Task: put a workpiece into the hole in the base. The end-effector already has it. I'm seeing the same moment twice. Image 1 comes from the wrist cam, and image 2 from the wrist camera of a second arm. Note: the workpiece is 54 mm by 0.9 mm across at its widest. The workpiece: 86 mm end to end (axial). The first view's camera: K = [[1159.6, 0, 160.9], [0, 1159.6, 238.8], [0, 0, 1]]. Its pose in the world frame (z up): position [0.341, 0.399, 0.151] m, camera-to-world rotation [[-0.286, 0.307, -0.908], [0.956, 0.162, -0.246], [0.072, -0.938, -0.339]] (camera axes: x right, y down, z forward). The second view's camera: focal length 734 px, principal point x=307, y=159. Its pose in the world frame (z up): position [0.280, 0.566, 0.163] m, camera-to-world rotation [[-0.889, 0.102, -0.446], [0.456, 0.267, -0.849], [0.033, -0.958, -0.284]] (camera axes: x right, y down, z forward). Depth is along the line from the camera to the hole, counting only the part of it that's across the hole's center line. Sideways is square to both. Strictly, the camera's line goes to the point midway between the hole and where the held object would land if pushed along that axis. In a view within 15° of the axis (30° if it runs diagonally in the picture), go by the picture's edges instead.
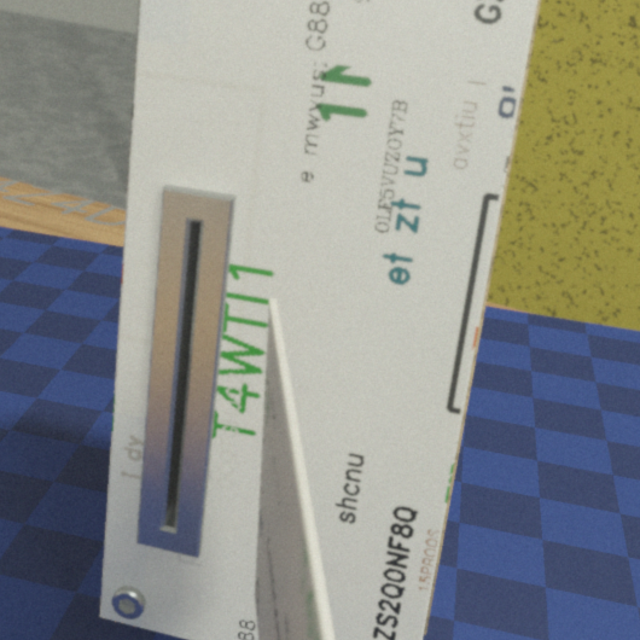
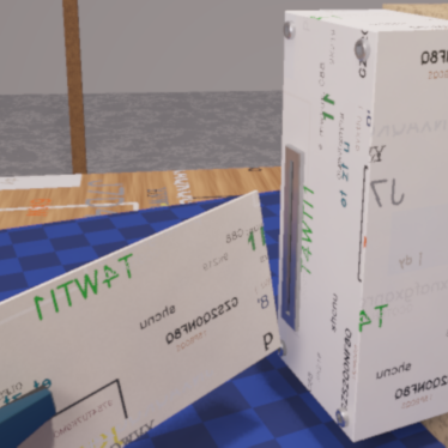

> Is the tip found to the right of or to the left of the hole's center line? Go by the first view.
right
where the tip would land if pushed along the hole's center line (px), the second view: x=312, y=262
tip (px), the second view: x=269, y=270
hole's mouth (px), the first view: x=181, y=383
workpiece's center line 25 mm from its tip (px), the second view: x=204, y=305
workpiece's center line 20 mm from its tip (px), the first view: x=276, y=554
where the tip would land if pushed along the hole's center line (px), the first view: x=284, y=411
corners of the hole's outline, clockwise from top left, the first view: x=189, y=225, x=199, y=227, x=173, y=526, x=164, y=524

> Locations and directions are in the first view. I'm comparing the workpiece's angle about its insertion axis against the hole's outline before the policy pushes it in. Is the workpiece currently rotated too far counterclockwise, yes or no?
Yes.
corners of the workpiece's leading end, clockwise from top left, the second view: x=256, y=194, x=258, y=194, x=280, y=342, x=278, y=341
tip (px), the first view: x=264, y=457
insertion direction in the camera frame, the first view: [0.29, -0.31, 0.91]
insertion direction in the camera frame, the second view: [0.89, -0.10, 0.45]

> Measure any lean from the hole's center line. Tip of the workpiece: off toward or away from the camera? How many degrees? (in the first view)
Toward, 1.9°

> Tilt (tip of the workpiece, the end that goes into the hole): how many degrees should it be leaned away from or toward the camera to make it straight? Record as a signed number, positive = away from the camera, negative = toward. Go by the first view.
1.9°
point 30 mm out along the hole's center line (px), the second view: x=205, y=253

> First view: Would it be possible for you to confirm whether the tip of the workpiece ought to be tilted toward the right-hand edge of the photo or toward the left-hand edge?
It ought to be tilted toward the right-hand edge.

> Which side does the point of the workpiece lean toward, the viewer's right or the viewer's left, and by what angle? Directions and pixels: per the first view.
The viewer's left, 18.8°
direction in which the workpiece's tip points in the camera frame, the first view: [0.00, -0.47, 0.88]
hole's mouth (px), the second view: x=289, y=239
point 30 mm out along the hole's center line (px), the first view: x=121, y=474
